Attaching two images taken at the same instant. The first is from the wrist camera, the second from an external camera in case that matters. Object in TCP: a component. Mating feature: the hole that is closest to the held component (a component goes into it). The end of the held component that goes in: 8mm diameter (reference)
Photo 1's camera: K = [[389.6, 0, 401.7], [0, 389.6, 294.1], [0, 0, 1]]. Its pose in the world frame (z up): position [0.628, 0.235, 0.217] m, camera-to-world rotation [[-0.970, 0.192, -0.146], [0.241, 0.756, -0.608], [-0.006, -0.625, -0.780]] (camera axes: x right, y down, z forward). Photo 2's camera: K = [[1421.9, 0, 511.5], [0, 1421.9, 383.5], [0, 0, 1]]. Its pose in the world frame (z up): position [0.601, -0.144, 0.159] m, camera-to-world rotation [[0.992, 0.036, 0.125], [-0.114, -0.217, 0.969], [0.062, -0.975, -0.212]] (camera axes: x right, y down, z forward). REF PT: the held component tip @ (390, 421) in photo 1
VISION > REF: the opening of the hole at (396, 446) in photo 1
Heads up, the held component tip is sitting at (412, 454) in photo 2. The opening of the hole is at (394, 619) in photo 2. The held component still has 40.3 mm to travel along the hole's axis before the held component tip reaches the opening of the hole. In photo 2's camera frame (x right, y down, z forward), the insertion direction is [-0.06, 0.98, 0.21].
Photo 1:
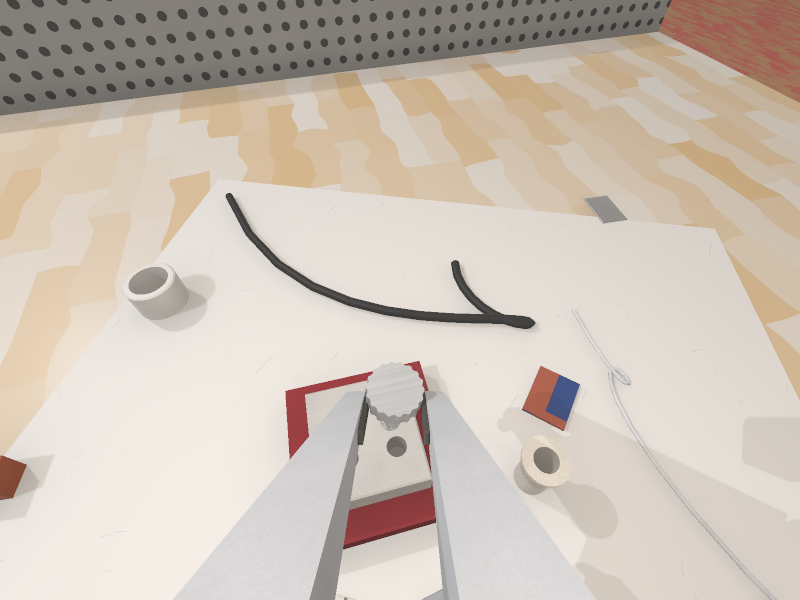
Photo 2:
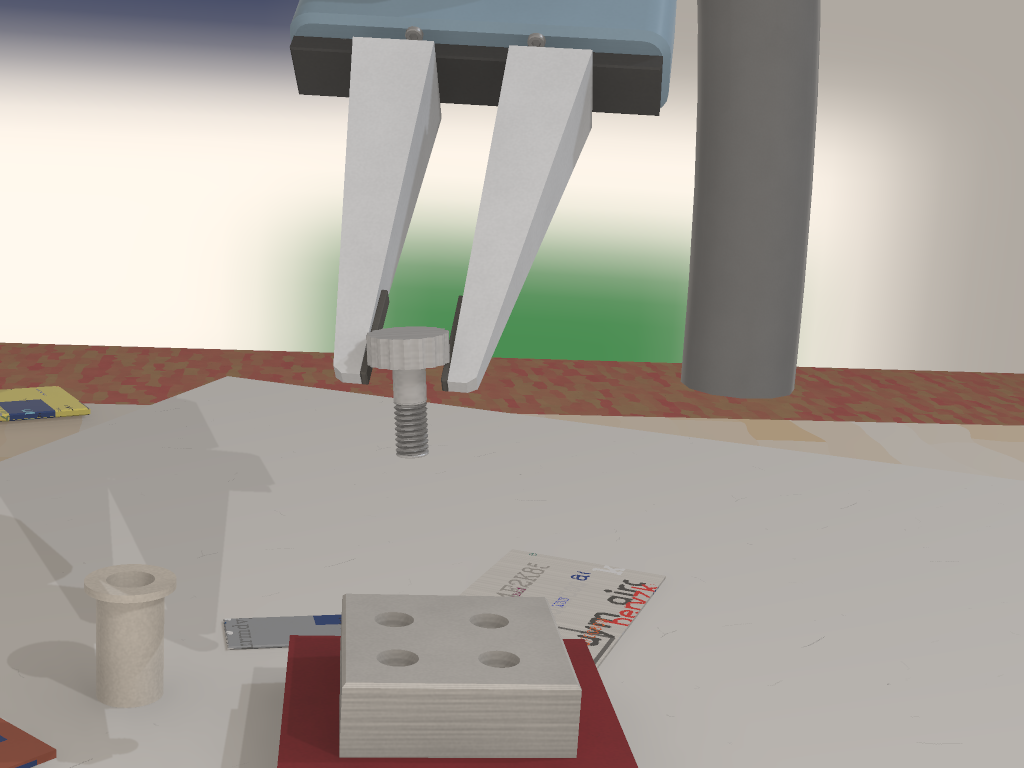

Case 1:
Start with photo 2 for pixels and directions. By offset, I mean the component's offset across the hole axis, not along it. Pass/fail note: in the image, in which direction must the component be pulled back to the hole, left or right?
Left
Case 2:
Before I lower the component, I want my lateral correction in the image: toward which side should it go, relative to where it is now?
The left.
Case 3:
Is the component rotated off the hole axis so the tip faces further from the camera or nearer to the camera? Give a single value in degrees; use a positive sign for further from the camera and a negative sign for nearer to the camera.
-1
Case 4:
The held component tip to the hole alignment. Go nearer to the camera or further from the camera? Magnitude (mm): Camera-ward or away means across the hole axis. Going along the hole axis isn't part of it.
2.8 mm nearer
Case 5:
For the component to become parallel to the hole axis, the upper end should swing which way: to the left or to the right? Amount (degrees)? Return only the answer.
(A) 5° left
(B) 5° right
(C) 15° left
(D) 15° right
B
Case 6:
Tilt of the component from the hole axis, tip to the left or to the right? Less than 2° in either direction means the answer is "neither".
Right
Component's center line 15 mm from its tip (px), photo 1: (392, 405)
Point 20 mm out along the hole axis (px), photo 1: (395, 431)
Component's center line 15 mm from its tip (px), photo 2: (409, 392)
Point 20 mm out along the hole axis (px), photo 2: (398, 539)
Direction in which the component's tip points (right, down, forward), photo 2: [0.03, 0.98, 0.20]
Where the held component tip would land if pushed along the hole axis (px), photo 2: (404, 615)
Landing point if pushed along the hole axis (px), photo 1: (392, 453)
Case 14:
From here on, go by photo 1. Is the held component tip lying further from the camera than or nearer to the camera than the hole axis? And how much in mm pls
3.0 mm nearer
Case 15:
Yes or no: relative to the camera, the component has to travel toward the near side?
No
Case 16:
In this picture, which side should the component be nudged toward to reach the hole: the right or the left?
It should be nudged toward the right.
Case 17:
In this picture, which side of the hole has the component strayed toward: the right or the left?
It has strayed toward the left.
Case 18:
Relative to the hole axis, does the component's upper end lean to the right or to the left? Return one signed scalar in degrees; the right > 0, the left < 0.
5
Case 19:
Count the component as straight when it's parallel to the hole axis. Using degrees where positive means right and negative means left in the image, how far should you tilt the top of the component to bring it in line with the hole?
-5°
